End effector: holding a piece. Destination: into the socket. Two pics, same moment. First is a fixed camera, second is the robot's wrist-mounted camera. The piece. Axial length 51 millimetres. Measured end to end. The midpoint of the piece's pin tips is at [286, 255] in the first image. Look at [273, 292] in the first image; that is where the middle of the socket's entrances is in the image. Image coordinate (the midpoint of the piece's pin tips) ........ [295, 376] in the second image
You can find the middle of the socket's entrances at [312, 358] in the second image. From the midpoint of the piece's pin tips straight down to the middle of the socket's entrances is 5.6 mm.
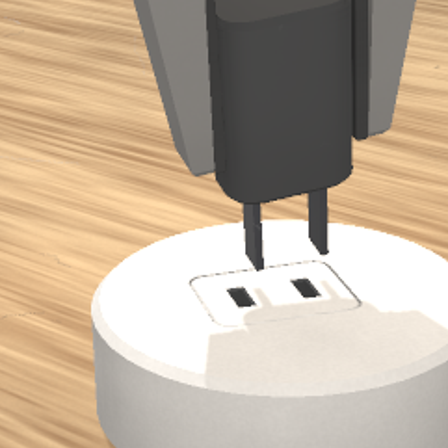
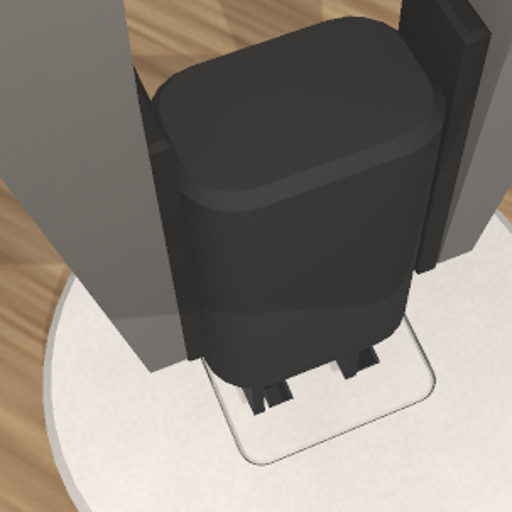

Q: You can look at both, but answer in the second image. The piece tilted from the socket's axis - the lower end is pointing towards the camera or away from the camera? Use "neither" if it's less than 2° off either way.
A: towards

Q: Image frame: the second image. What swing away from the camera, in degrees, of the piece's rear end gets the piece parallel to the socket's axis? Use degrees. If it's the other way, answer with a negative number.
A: -8

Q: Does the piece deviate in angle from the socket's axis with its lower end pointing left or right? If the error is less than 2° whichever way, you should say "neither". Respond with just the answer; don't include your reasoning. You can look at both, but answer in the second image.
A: left

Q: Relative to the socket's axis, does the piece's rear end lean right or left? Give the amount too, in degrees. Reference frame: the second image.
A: 4° right

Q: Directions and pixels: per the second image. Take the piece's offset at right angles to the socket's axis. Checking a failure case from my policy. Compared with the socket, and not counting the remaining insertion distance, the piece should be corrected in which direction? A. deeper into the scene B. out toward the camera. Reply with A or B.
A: A

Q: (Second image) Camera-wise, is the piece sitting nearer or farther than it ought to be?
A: nearer
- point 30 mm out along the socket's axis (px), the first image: [276, 139]
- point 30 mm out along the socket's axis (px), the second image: [304, 266]
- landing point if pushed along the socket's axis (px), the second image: [297, 389]
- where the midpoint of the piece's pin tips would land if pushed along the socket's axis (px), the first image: [286, 282]

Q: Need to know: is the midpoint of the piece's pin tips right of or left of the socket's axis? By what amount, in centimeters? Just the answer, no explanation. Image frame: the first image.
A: 0.24 cm right

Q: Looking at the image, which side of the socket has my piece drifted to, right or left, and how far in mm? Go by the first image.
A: Right, 2.4 mm

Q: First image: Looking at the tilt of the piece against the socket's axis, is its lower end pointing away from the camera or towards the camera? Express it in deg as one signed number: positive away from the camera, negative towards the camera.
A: 8
